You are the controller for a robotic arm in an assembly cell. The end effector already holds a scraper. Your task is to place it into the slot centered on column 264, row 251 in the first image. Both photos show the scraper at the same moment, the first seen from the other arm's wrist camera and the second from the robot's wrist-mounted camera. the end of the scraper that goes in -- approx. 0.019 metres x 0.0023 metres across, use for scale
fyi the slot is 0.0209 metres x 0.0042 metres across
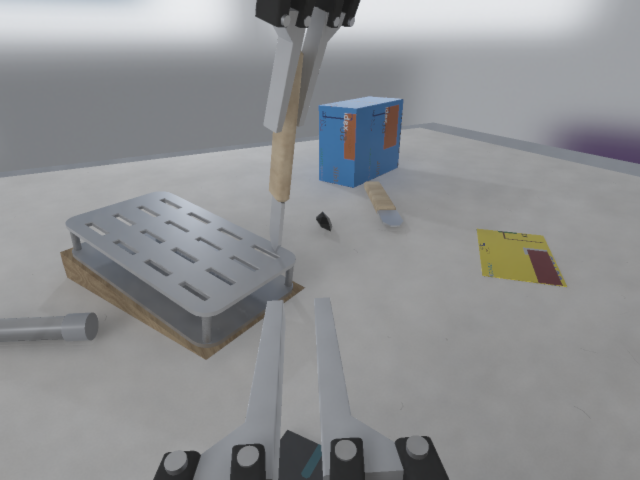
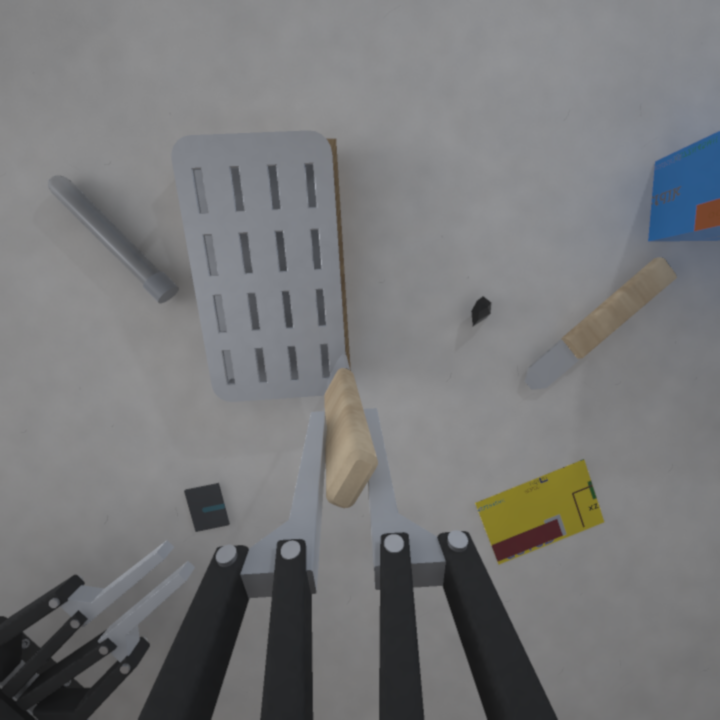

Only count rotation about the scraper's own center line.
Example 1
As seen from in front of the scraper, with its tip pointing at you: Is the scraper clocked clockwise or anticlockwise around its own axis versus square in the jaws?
anticlockwise
